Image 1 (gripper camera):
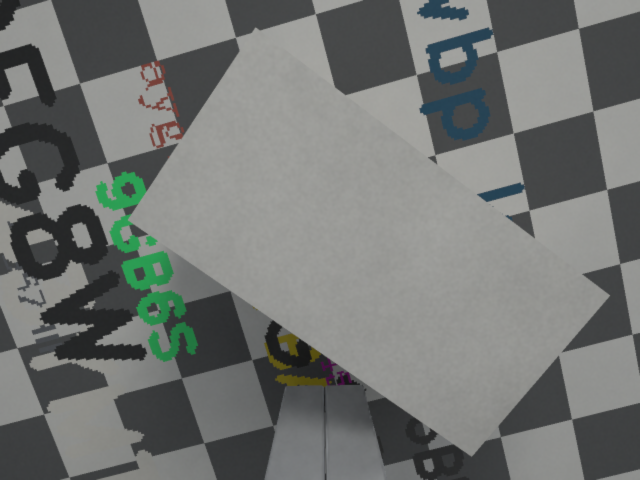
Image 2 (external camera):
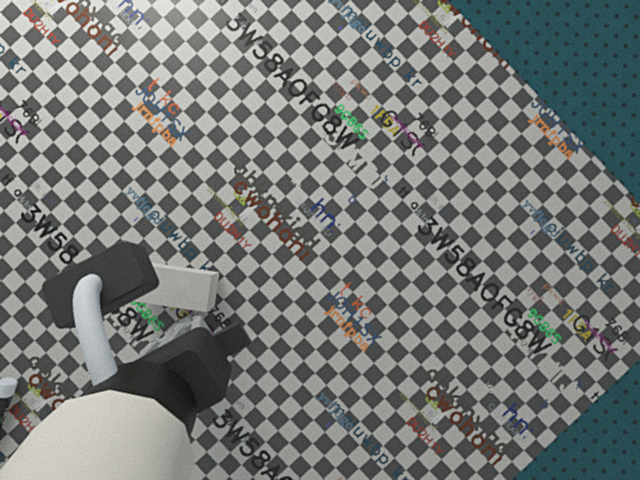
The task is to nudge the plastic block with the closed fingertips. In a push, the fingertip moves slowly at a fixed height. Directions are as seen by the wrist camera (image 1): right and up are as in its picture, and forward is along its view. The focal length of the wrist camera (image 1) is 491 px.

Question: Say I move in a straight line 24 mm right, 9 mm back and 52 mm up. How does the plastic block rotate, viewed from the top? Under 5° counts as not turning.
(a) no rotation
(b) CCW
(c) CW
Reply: b

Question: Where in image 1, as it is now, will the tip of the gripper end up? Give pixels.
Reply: [457, 167]

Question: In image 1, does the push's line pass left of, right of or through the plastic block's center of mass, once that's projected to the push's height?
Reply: Right of it

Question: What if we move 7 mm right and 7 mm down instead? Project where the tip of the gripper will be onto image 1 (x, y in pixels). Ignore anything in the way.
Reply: [361, 464]
